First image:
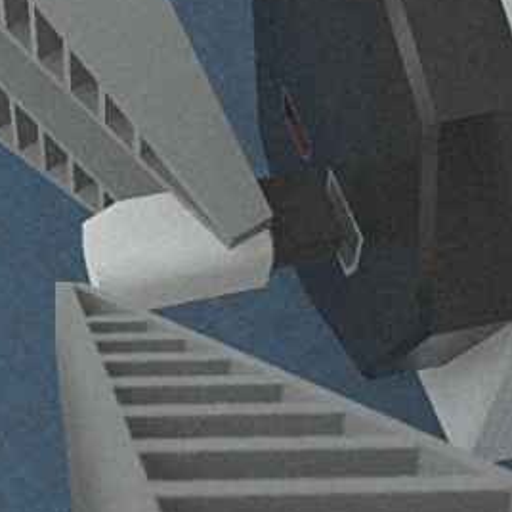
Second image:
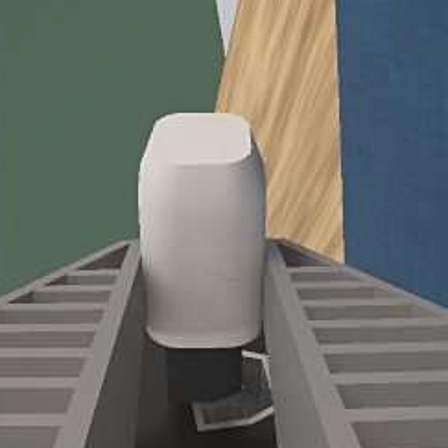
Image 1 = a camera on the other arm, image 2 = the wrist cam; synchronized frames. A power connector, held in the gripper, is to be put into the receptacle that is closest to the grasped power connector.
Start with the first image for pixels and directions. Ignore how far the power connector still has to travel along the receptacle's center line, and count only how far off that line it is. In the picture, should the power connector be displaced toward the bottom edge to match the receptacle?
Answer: Yes
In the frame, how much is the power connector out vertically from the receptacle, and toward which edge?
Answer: 2.0 mm, toward the top edge
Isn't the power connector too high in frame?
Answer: Yes
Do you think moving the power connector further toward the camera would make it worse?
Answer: Yes
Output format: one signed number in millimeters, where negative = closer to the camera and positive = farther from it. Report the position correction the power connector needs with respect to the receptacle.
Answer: 3.6
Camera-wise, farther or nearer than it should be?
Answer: Nearer
